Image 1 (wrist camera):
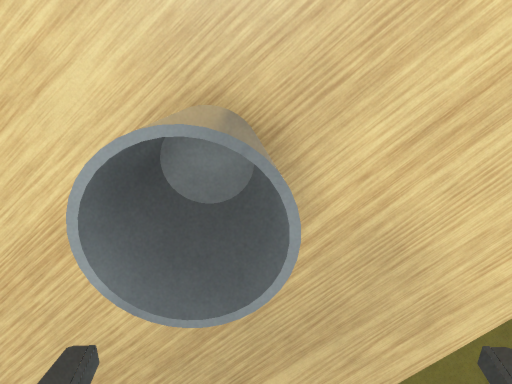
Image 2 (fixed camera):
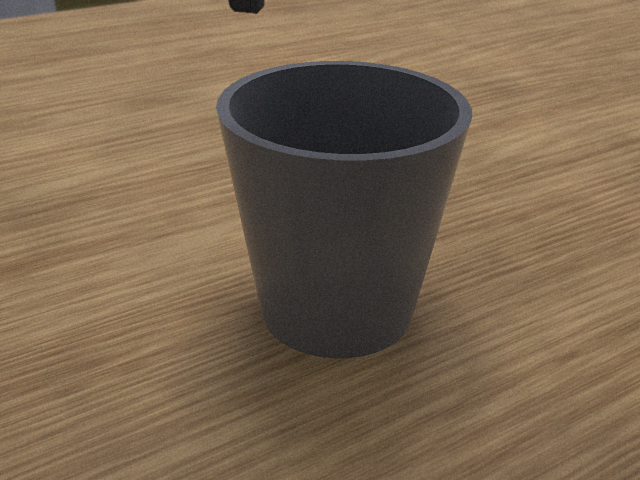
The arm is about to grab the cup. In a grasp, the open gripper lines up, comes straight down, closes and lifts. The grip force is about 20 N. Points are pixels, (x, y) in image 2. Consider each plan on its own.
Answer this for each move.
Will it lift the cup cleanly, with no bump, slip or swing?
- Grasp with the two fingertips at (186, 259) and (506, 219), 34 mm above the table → Yes.
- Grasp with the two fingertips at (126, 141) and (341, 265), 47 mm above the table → No.
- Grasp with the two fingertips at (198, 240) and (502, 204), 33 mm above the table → Yes.
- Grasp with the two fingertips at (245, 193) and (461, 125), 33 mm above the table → No.
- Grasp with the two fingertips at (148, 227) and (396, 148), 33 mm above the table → No.
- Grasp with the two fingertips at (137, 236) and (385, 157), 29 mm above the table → No.
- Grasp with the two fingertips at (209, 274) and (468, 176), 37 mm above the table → Yes.
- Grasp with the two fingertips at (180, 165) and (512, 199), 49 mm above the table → Yes.
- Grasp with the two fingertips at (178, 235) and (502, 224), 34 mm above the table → Yes.
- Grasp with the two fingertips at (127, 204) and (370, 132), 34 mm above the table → No.
